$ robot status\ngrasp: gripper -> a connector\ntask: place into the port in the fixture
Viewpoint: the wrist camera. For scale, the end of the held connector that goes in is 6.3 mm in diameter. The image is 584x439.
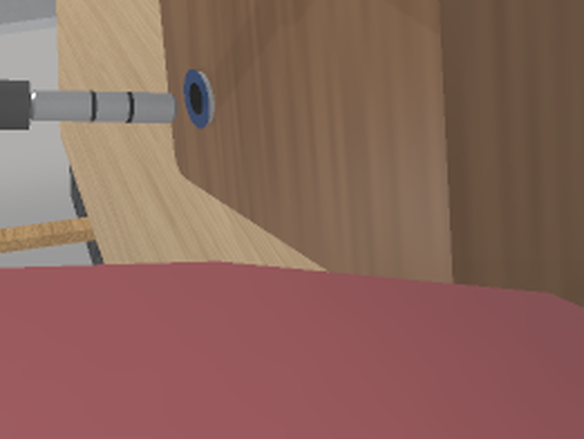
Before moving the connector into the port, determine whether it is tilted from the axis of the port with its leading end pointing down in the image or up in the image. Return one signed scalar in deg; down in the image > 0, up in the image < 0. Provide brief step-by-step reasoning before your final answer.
Leading end at (174, 108)
30 mm back along its center line: (28, 105)
If it were straight, that would be at (30, 127)
The difference has a component of 22.6 px up in the image
At about 4.84 px/mm, that's 22.6 / 4.84 = 4.7 mm
Its back end leans asin(4.7 / 30) = 9° that way, so its leading end points down in the image
So: 9
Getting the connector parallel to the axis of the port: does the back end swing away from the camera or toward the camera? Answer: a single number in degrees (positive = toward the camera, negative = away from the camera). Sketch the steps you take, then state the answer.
If it were straight, the connector would be seen about 71° from end-on
It's seen about 71° from end-on
Its back end leans 71 - 71 = 0°
So: 0
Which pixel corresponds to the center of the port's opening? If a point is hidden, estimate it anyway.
(196, 98)
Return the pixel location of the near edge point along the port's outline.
(202, 97)
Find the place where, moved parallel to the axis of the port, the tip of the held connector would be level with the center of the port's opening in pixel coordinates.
(197, 105)
